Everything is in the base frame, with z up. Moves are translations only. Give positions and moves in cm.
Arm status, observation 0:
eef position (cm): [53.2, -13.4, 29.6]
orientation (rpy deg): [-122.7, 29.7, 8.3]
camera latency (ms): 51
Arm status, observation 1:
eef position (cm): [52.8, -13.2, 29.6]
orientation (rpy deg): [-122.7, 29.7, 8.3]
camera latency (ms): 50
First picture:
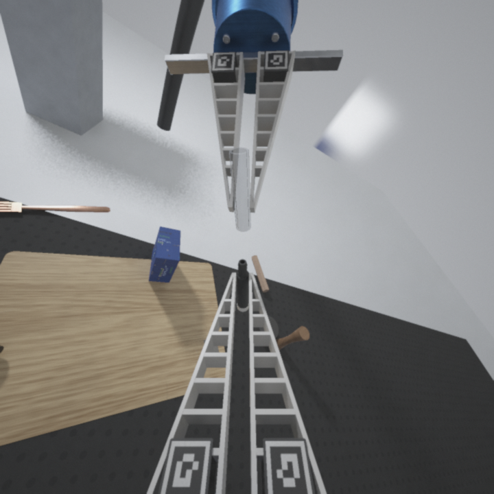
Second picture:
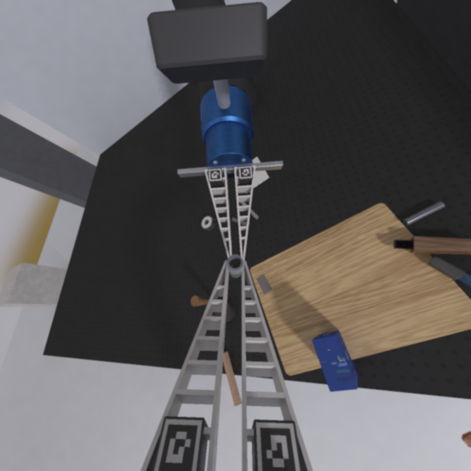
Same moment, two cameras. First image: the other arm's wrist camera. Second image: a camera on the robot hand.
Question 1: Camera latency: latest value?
50 ms

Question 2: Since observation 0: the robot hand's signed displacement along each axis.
[-0.4, 0.2, 0.0]

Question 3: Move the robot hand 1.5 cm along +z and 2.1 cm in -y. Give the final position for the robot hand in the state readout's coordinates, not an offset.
[52.8, -15.3, 31.1]
